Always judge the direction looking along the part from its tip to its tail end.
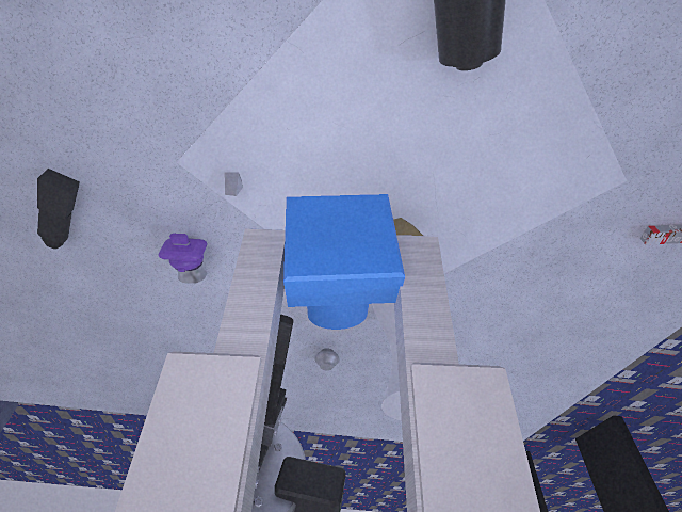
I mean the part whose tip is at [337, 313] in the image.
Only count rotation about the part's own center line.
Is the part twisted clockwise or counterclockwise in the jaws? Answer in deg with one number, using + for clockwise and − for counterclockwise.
5.7
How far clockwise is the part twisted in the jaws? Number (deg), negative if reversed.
5.7
